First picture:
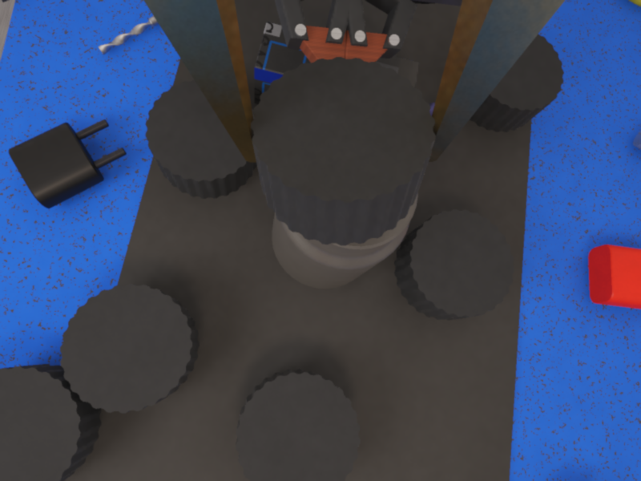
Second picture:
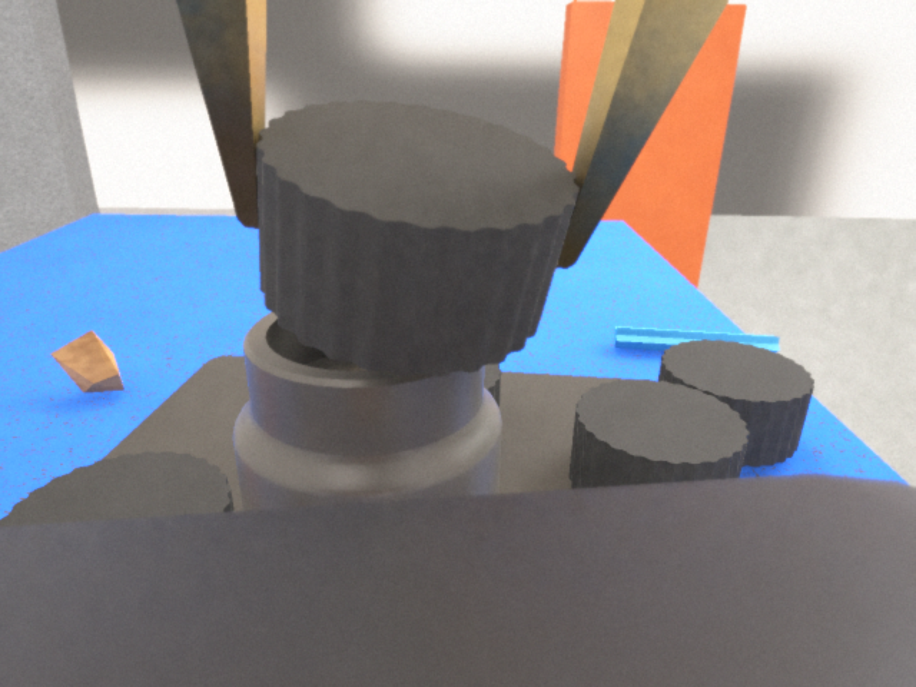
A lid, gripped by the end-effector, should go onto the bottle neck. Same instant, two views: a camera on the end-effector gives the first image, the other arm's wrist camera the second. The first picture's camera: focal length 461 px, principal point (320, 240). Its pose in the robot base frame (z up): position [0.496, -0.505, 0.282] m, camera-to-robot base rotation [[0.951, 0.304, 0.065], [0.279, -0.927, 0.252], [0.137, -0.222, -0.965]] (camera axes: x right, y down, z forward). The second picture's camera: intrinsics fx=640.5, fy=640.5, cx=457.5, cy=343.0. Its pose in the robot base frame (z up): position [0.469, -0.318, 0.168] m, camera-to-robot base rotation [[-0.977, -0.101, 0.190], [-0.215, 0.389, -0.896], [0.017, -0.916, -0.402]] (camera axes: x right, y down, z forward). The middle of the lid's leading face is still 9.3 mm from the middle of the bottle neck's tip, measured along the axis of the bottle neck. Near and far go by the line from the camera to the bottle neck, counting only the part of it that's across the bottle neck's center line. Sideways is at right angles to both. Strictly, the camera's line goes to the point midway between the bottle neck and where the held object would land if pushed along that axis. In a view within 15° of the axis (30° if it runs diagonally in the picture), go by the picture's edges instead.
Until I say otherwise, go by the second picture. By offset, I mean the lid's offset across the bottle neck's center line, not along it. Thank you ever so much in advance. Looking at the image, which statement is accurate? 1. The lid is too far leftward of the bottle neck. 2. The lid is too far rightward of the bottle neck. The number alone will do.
2

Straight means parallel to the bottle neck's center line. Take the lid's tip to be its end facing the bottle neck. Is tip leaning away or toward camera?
away

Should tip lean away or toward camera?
toward

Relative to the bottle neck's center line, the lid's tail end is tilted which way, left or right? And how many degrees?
7° right

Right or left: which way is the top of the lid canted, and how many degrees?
Right, 7 degrees
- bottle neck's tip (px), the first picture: (356, 185)
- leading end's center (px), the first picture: (339, 175)
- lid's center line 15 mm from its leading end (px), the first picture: (341, 149)
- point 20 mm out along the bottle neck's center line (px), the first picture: (368, 165)
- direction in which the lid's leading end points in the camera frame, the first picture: [0.00, 0.44, 0.90]
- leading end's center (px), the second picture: (405, 286)
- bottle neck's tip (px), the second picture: (366, 328)
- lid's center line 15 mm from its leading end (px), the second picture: (414, 220)
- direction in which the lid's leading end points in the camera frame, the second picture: [-0.16, 0.79, 0.59]
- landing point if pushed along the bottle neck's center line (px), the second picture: (405, 328)
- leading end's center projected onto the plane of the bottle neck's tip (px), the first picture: (335, 183)

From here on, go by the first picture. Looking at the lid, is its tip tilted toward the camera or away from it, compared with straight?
toward

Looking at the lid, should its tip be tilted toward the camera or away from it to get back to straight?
away
